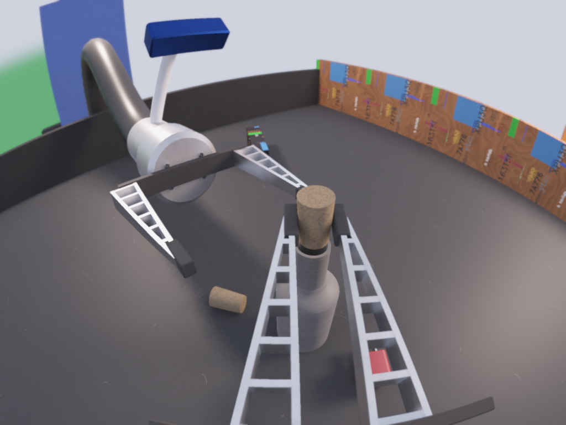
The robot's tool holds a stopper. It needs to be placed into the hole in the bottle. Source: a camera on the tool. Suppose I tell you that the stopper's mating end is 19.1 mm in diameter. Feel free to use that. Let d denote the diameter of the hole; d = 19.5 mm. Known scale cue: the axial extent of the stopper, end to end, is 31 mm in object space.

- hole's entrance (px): (312,244)
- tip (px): (313,238)
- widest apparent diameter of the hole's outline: 31 px
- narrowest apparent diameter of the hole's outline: 21 px
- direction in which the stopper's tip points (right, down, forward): [0.03, 0.78, 0.63]
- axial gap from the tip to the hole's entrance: 9.4 mm
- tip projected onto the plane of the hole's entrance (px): (312,250)
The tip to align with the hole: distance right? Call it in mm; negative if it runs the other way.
-0.5
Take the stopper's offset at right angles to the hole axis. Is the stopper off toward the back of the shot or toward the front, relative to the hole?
Toward the front
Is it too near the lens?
Yes
